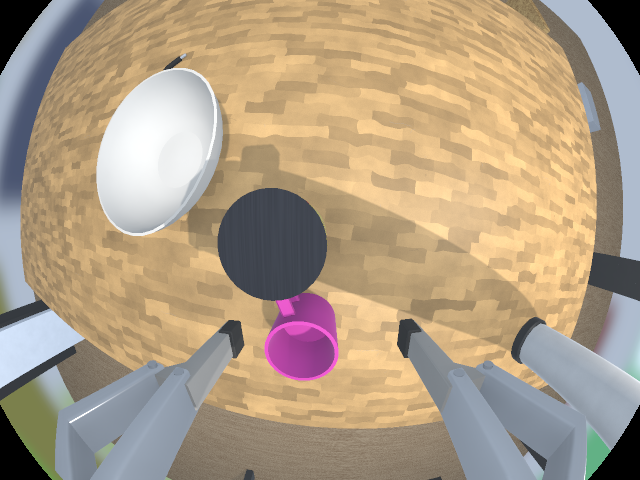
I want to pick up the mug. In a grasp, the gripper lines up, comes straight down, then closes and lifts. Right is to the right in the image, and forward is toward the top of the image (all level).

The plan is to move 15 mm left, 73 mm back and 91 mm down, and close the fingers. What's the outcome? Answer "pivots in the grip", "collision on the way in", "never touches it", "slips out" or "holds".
holds

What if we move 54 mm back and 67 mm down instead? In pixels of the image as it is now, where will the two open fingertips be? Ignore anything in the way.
[273, 349] and [370, 348]

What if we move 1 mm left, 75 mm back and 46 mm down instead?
[269, 378] and [370, 378]

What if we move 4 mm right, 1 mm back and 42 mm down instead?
[266, 308] and [387, 307]

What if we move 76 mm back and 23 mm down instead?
[264, 396] and [376, 396]

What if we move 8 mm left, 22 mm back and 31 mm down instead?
[249, 337] and [371, 338]

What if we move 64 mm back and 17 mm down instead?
[261, 390] and [379, 390]

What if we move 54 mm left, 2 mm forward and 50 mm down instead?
[205, 296] and [311, 300]

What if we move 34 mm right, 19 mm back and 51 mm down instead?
[306, 326] and [415, 320]
